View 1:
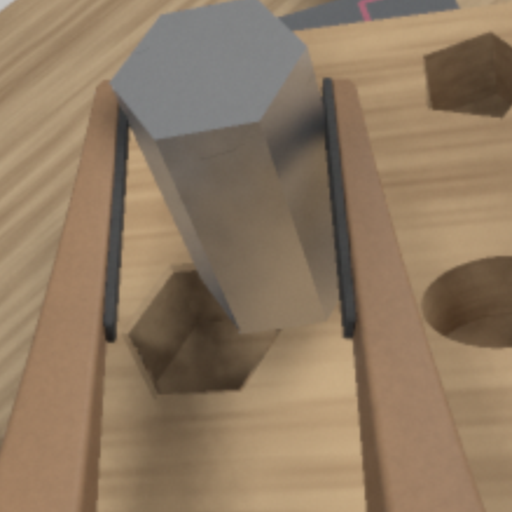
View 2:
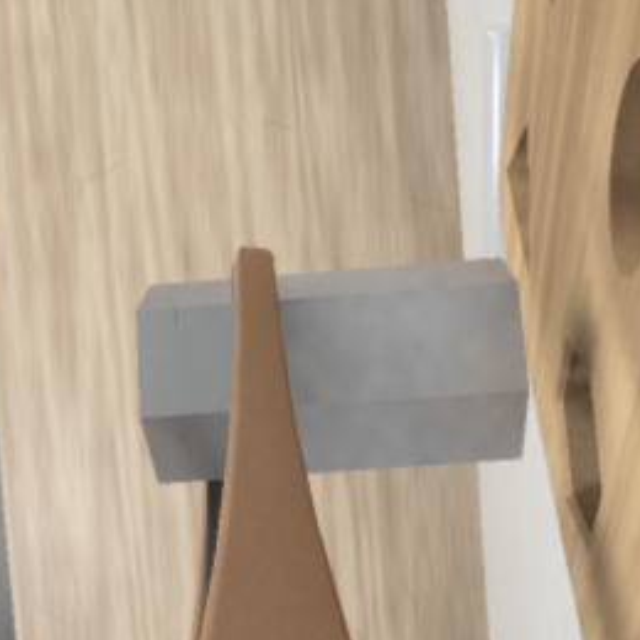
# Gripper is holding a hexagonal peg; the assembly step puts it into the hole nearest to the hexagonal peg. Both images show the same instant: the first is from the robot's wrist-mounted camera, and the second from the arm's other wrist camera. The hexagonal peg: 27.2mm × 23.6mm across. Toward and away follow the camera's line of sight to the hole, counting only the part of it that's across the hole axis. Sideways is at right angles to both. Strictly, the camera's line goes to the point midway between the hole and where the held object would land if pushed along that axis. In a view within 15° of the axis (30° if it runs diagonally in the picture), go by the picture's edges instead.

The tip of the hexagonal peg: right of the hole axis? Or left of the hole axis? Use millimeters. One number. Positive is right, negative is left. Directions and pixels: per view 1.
15.8

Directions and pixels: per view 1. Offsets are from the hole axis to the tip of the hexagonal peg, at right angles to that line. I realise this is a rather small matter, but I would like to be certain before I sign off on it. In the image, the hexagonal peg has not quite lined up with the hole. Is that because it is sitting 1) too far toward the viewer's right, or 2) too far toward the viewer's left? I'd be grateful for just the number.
1

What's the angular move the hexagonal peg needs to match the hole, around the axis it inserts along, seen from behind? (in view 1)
4.4 degrees clockwise

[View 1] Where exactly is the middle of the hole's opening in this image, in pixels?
(203, 324)

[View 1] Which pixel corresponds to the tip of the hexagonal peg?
(280, 265)

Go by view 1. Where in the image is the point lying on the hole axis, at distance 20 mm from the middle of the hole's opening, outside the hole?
(170, 258)

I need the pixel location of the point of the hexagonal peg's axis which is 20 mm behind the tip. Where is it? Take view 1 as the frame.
(253, 190)

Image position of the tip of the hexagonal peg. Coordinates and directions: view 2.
(511, 356)

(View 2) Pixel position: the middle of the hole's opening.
(576, 442)

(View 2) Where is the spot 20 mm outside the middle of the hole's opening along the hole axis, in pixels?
(432, 451)

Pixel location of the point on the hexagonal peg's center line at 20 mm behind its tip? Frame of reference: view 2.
(358, 367)

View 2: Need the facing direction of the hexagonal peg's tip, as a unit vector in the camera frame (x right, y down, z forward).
[1.00, -0.07, -0.06]

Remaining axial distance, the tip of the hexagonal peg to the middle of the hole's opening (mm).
9.6 mm

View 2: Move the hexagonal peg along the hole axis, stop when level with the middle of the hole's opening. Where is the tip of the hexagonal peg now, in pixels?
(584, 350)

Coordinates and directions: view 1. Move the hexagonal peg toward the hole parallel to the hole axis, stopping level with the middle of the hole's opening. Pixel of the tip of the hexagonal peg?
(292, 297)

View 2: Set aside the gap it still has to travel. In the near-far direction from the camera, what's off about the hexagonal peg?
It's too near the camera.

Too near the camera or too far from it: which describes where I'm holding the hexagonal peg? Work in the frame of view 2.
Too near the camera.
